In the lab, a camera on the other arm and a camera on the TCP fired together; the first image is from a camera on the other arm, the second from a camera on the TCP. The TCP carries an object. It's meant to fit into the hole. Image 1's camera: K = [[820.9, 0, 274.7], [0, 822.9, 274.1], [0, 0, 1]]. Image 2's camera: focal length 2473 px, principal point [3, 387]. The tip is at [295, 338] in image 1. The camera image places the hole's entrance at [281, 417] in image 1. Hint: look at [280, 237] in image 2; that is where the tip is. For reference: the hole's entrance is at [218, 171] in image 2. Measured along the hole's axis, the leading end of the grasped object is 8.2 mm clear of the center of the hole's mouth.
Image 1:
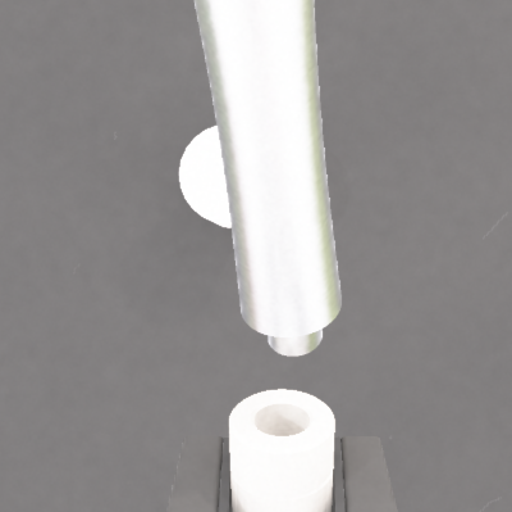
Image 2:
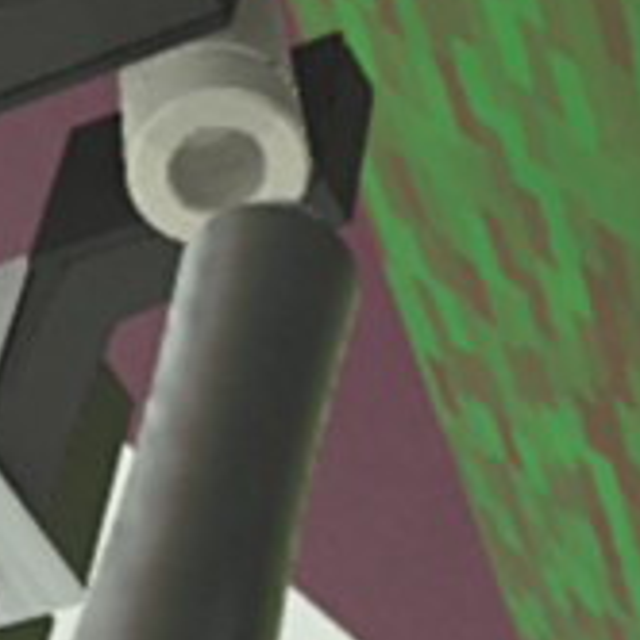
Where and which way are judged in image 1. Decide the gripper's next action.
Tilt the object's back end 6° right and 11° to the far side, pivoting on its tip. Shift the object 1.4 mm left and 2.8 mm to the near side. Then push it straight in.
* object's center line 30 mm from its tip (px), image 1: [263, 72]
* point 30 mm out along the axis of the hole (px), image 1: [281, 147]
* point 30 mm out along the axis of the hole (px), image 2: [258, 454]
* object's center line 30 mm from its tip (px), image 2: [202, 545]
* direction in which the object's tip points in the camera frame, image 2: [0.22, -0.57, 0.79]
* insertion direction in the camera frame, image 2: [0.00, -0.57, 0.82]
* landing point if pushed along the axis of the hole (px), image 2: [268, 169]
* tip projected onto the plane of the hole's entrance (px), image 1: [294, 402]
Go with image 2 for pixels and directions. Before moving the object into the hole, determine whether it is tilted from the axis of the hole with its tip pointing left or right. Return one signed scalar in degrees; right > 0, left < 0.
13
